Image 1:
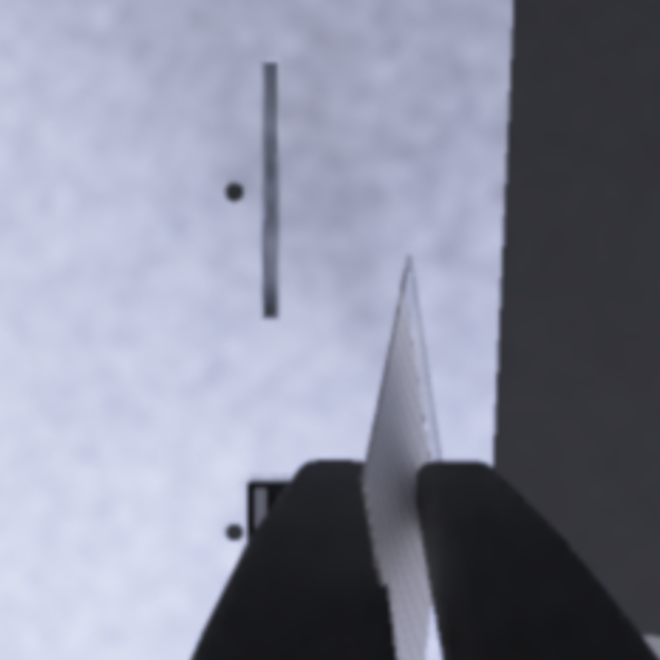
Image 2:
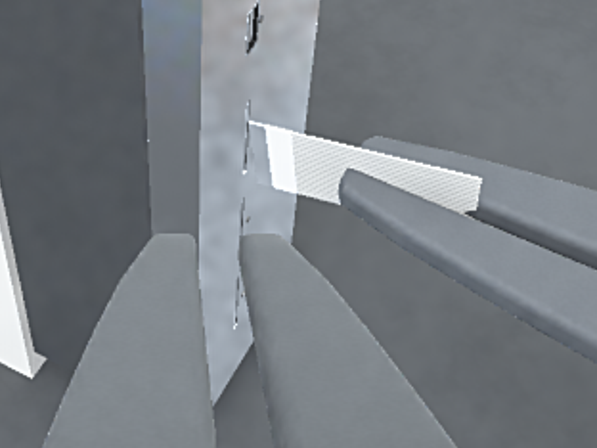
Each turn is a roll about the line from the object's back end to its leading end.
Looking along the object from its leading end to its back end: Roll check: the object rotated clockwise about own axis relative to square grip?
Yes

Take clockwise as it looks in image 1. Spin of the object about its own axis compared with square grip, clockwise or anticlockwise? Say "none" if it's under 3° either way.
Anticlockwise

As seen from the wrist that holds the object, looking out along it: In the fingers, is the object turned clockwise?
No

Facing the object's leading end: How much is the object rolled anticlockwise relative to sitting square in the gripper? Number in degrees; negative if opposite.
-10
